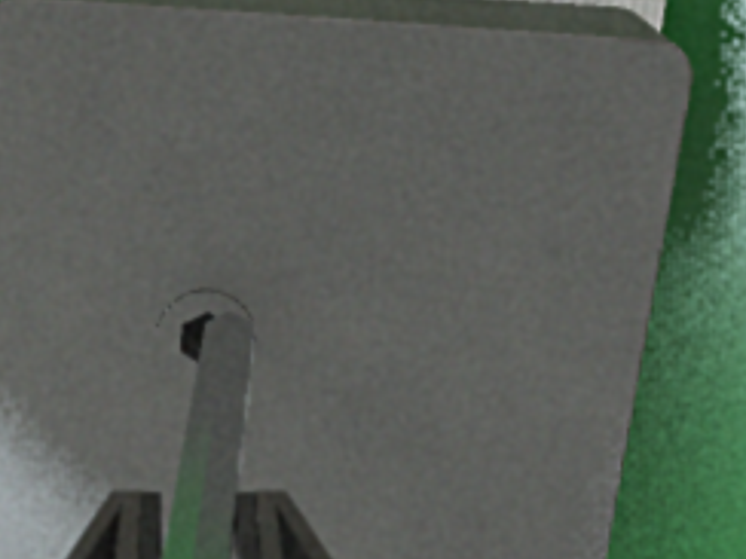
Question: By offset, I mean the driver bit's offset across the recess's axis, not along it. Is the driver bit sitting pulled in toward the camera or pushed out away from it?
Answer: Pulled in toward the camera, 3 mm.
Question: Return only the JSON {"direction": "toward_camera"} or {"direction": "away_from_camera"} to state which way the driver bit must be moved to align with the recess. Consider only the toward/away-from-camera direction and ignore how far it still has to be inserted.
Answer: {"direction": "away_from_camera"}
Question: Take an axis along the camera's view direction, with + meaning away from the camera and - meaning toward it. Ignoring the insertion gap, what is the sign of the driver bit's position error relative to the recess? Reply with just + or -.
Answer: -
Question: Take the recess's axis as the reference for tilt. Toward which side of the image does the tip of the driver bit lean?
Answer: Right
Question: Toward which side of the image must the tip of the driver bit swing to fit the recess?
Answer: Left
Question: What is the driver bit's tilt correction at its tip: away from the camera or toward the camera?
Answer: The tip needs 2° away from the camera.
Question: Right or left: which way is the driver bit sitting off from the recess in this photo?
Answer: right
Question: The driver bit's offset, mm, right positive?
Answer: 3 mm
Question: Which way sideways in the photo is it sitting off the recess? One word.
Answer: right
